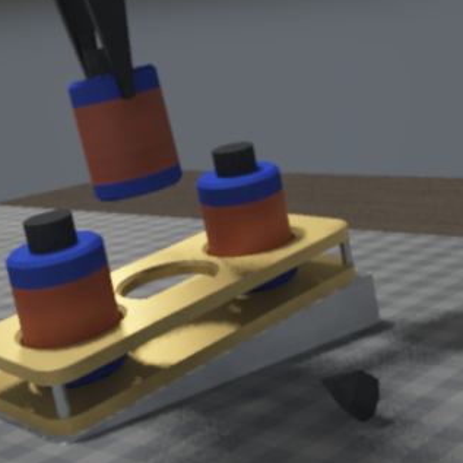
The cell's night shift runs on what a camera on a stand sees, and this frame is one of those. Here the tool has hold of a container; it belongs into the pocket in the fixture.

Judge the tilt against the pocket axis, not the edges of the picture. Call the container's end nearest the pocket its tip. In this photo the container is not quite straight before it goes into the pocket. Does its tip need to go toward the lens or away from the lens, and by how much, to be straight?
Away from the lens, 5°
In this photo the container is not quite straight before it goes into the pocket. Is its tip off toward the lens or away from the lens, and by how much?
Toward the lens, 5°
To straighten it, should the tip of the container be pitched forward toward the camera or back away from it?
The tip should be pitched back away from the camera.
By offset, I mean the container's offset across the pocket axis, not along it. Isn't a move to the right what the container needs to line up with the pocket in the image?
Yes
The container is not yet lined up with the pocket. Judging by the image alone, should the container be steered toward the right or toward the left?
Toward the right
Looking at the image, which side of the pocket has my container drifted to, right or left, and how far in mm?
Left, 3.7 mm
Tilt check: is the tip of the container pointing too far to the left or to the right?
right
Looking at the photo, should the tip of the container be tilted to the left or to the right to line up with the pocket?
To the left.
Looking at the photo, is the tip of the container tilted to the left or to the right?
To the right.
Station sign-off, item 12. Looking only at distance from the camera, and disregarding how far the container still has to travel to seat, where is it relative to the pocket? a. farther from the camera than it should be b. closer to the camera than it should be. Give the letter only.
a
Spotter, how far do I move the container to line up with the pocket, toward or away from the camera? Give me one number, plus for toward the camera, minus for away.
+9.3 mm
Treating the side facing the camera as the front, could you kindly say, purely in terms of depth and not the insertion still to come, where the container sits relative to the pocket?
Behind it
